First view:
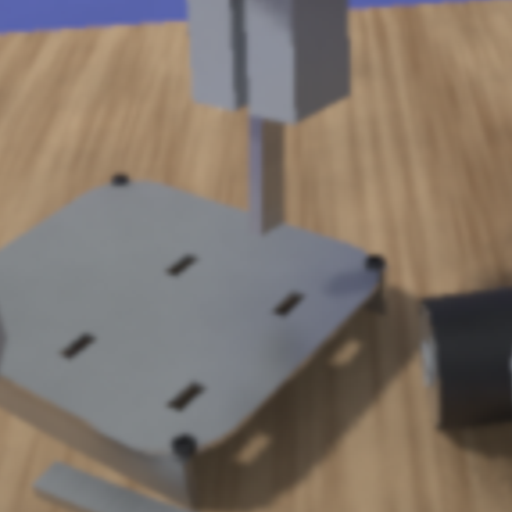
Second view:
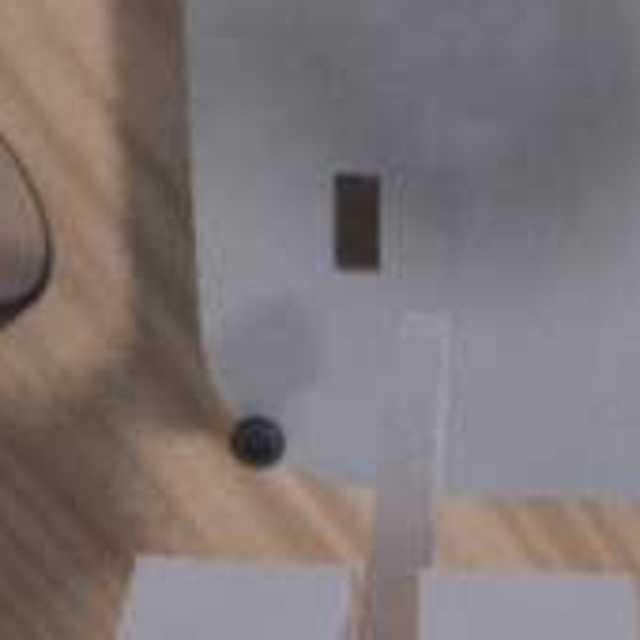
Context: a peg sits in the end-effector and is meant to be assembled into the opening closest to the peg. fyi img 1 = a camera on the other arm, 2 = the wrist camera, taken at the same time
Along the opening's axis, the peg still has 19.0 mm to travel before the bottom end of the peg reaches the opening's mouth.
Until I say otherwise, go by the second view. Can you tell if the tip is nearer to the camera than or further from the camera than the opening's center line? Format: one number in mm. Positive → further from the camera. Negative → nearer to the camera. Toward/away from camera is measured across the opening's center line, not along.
3

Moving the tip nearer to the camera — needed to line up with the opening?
Yes

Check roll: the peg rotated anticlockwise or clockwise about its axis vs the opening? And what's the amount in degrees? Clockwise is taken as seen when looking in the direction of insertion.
0°

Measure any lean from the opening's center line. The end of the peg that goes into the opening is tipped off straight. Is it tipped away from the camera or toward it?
toward

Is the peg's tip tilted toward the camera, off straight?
Yes.

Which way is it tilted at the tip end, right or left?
left
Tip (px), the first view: x=266, y=227
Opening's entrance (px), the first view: x=288, y=303
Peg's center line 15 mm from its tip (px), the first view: x=267, y=173
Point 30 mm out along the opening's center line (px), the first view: x=278, y=206
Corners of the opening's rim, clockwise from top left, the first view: x=269, y=312, x=292, y=290, x=307, y=295, x=284, y=317
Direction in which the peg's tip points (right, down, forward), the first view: [-0.01, 0.97, 0.23]
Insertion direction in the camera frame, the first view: [0.09, 0.93, 0.36]
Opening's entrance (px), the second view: x=356, y=224
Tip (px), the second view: x=424, y=358
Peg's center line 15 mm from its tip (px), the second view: x=411, y=478
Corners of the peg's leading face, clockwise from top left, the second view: x=400, y=310, x=448, y=312, x=446, y=402, x=401, y=400
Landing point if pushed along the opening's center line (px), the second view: x=436, y=265
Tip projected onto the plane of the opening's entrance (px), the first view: x=273, y=287

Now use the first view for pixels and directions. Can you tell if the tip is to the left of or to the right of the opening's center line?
Left

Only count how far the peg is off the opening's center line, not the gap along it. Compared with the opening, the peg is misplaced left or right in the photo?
Left
